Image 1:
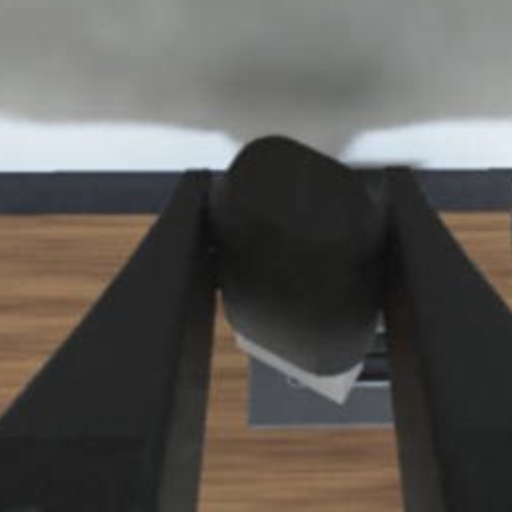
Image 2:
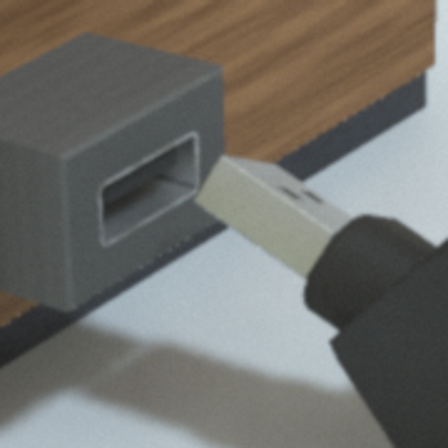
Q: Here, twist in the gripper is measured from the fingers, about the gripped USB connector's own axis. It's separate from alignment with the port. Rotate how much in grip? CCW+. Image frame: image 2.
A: +29.4°
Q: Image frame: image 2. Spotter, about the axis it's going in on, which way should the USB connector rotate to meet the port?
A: Counterclockwise
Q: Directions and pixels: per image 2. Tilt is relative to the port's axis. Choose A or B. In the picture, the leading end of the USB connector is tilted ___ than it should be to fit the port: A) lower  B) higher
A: B
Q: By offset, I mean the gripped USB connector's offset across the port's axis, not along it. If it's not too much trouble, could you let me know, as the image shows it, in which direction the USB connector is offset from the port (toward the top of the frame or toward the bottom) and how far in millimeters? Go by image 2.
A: Toward the top of the frame, 2.3 mm
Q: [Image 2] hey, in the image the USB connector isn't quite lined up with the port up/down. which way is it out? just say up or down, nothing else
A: up
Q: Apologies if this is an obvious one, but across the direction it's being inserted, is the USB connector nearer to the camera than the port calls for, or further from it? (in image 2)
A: further
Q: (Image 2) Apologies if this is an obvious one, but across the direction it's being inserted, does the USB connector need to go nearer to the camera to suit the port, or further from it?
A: nearer
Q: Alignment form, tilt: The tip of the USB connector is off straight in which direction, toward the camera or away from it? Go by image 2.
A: The tip is off straight by 11.8° toward the camera.
